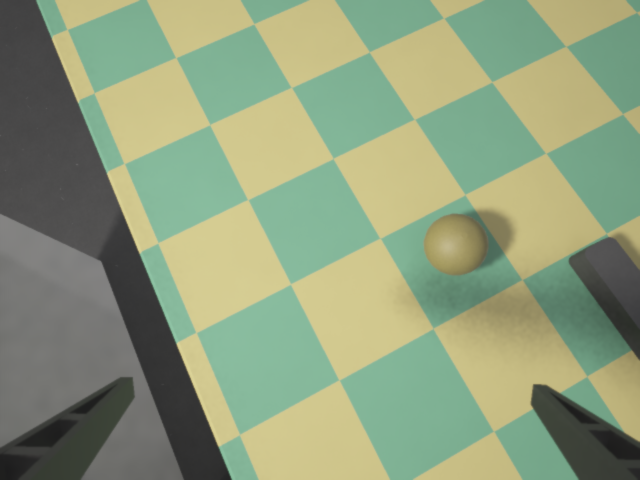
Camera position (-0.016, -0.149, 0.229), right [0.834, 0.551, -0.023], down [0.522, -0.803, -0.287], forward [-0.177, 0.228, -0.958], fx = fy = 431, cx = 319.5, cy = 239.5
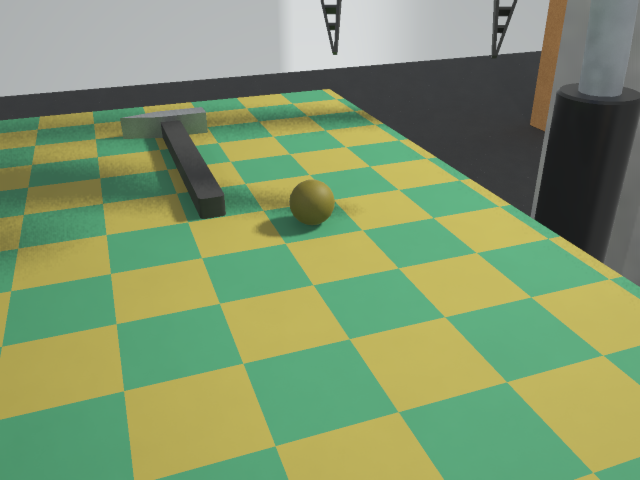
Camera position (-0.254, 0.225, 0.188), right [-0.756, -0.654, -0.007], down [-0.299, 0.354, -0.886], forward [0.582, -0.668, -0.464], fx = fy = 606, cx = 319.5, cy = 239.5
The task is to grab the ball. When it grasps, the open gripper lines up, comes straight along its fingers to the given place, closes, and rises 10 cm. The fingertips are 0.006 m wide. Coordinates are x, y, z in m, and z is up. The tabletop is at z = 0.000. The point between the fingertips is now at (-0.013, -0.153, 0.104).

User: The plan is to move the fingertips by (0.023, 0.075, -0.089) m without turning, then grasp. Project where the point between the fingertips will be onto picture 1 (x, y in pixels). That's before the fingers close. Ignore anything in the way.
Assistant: (451, 276)

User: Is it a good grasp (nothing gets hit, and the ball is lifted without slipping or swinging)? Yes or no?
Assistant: No
